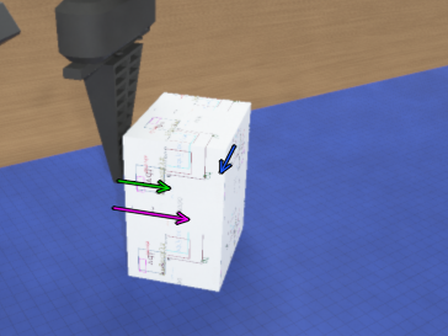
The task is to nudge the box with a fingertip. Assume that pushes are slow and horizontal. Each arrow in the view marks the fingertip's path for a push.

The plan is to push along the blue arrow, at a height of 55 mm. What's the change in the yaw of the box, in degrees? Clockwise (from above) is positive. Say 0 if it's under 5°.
14
